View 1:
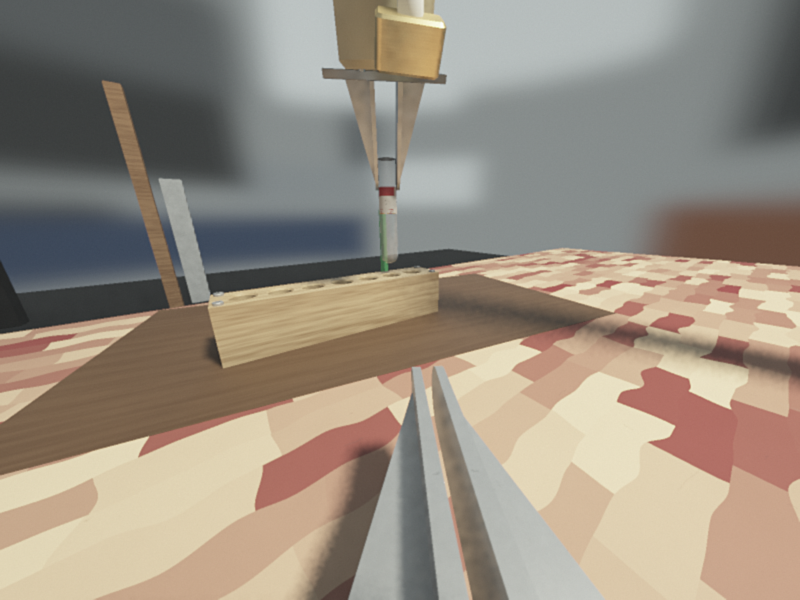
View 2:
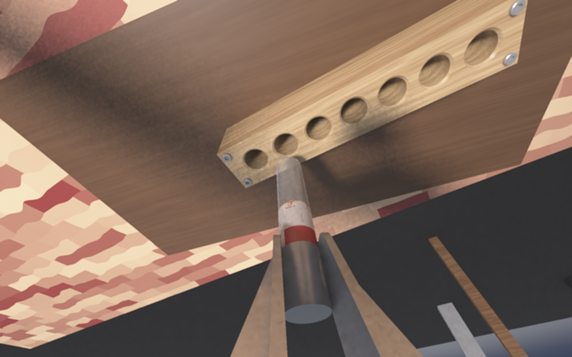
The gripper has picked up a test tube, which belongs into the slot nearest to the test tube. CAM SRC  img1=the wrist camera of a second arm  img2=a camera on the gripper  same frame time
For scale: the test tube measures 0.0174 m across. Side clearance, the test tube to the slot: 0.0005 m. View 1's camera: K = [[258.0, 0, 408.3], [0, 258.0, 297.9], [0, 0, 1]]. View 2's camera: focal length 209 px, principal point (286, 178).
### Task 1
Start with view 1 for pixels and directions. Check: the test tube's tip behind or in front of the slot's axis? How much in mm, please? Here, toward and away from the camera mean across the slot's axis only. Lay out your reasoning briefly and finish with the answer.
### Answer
View 1: tip at (389, 262), slot at (391, 274)
View 2: tip at (288, 162), slot at (286, 145)
Let g be the gap along the axis, d the offset away from view 1's camera, and s the offset to the right in view 1
s ≈ -0.9 mm
In view 1 it looks 12.5 mm out along the axis: 0.98 g + 0.21 d = 12.5
In view 2 it looks 12.1 mm out along the axis: 0.48 g + 0.86 d - 0.14 s = 12.1
Solving: g = 11.1 mm, d = 7.7 mm
Final answer: Behind, 7.7 mm
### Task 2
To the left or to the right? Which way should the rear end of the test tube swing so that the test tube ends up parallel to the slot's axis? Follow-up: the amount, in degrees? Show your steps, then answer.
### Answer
Tip at (389, 262)
50 mm back along its center line: (388, 212)
If it were straight, that would be at (388, 212)
The difference has a component of 0.0 px to the left
At about 1.01 px/mm, that's 0.0 / 1.01 = 0.0 mm
Its rear end leans asin(0.0 / 50) = 0° that way
Final answer: 0°
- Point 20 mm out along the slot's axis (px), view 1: (390, 255)
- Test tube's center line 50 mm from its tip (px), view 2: (294, 213)
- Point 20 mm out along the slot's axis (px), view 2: (288, 160)
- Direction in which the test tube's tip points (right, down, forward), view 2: [-0.06, -0.61, 0.79]
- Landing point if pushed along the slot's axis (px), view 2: (287, 154)
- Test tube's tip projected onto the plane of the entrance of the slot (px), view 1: (390, 273)
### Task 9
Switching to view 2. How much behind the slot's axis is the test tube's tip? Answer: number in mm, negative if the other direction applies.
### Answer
7.6
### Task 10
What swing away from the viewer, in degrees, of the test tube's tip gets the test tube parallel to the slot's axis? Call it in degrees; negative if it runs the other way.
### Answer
0
